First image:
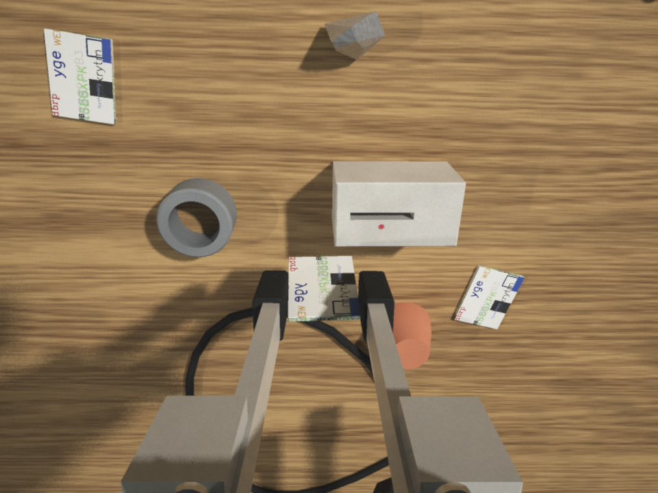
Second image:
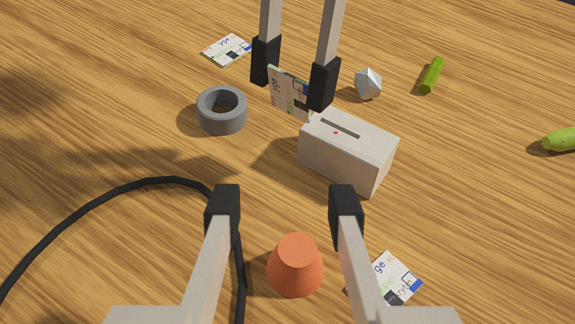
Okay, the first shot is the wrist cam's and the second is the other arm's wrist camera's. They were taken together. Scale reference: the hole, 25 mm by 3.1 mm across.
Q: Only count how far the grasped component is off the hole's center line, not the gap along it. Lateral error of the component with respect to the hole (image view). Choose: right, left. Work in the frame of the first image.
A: Left
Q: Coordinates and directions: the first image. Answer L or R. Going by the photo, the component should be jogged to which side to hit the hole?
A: R
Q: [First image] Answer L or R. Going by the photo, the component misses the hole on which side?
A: L
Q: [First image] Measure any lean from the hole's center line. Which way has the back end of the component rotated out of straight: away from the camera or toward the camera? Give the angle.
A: Away from the camera, 11°
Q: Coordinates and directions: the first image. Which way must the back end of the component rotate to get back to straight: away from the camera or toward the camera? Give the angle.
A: Toward the camera, 11°
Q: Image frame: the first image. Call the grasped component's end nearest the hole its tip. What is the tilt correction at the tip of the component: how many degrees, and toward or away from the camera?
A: 11° away from the camera
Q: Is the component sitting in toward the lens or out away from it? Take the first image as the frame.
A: out
